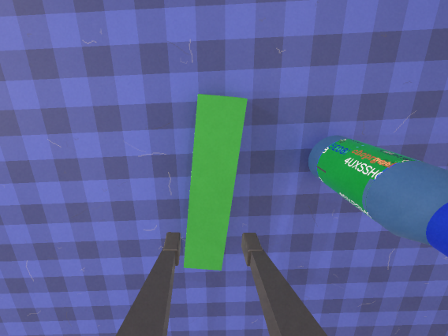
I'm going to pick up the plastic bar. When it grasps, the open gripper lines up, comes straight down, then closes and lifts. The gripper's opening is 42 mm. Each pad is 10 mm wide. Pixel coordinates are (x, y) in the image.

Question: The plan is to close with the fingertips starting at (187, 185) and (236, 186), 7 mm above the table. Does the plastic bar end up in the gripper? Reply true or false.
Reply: true
